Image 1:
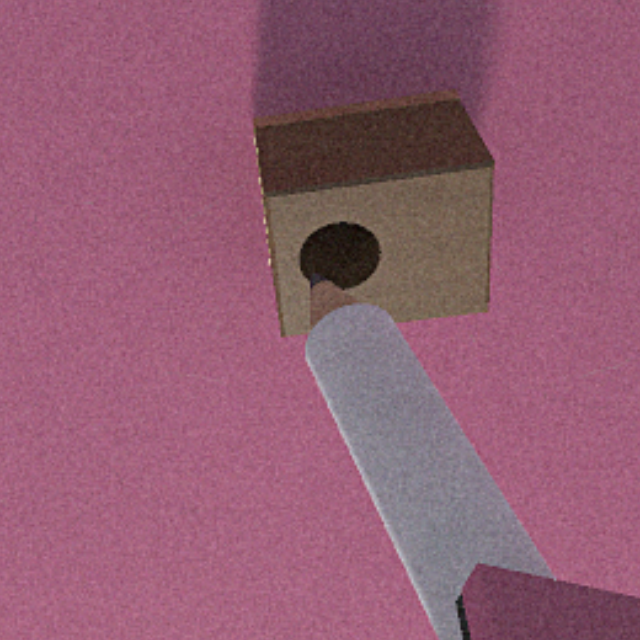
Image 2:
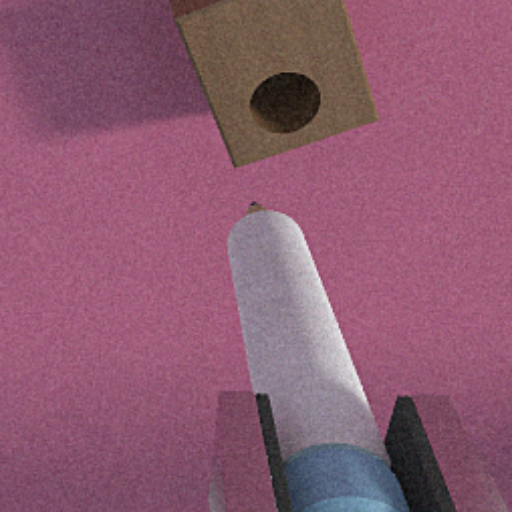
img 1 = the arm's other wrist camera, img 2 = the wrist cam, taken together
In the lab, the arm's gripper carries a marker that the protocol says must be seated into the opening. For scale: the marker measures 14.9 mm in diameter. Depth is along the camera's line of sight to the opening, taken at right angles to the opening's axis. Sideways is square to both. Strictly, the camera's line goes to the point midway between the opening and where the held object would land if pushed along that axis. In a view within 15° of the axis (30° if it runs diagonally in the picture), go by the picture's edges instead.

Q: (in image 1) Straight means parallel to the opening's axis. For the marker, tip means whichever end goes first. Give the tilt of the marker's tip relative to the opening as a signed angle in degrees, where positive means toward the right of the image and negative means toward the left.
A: -10°
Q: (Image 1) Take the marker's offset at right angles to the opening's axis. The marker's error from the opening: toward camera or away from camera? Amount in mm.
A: Toward camera, 15 mm.
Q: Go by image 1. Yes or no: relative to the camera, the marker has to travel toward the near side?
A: No
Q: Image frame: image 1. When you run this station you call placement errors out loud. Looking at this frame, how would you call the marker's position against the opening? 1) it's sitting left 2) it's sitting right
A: 1
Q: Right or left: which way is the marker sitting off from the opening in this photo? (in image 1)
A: left
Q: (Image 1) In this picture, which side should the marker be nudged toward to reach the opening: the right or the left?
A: It should be nudged toward the right.
